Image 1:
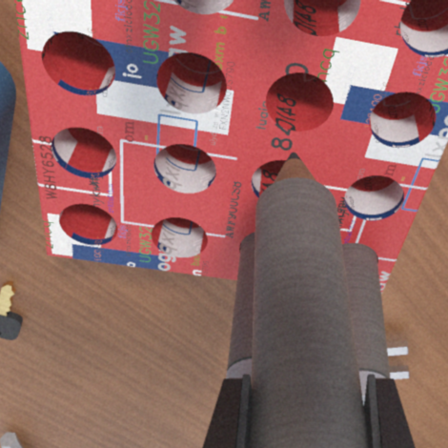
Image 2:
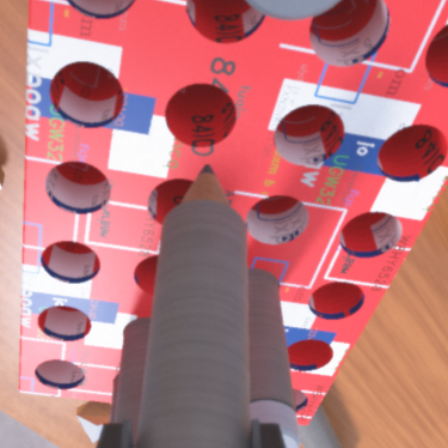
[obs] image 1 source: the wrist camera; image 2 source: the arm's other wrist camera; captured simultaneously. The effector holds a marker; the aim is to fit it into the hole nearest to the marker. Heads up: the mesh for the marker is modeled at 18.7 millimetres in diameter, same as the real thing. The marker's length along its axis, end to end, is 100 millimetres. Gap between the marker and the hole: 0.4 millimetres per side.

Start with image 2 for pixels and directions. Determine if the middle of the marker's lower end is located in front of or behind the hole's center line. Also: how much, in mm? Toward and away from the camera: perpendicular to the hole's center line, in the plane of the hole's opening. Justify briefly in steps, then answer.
Image 2: leading end at (207, 167), hole at (200, 116)
Image 1: leading end at (293, 155), hole at (299, 103)
Let g be the gap along the axis, d the offset away from image 2's camera, and s the offset to the right in image 2
s ≈ 1.3 mm
In image 2 it looks 12.0 mm out along the axis: 0.5 g + 0.86 d - 0.01 s = 12.0
In image 1 it looks 13.2 mm out along the axis: 0.53 g - 0.85 d + 0.05 s = 13.2
Solving: g = 24.4 mm, d = -0.2 mm
Answer: 0.2 mm in front
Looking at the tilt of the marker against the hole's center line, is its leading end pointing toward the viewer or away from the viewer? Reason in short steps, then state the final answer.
Leading end at (207, 167)
50 mm back along its center line: (199, 331)
If it were straight, that would be at (212, 322)
The difference has a component of 9.2 px away from the viewer
At about 3.54 px/mm, that's 9.2 / 3.54 = 2.6 mm
Its tail end leans asin(2.6 / 50) = 3° that way, so its leading end points toward the viewer
Answer: Toward
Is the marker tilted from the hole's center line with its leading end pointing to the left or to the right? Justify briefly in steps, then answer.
Leading end at (207, 167)
50 mm back along its center line: (199, 331)
If it were straight, that would be at (212, 322)
The difference has a component of 13.5 px to the left
At about 5.33 px/mm, that's 13.5 / 5.33 = 2.5 mm
Its tail end leans asin(2.5 / 50) = 3° that way, so its leading end points to the right
Answer: Right
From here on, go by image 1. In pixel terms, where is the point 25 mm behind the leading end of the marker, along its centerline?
(296, 216)
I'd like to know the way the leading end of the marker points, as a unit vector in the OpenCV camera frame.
[-0.05, -0.65, 0.76]
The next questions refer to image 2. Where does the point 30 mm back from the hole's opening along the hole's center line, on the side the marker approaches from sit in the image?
(202, 182)
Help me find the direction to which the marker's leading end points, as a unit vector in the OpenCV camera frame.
[0.05, -0.73, 0.69]
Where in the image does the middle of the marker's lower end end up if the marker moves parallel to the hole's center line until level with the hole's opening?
(205, 115)
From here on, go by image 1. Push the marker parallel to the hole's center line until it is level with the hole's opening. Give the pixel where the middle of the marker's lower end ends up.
(295, 103)
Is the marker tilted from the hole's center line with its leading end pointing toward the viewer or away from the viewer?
Away
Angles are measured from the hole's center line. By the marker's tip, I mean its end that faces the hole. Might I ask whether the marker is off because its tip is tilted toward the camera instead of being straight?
No
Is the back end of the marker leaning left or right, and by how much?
Right, 3°
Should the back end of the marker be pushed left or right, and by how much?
Left, 3°
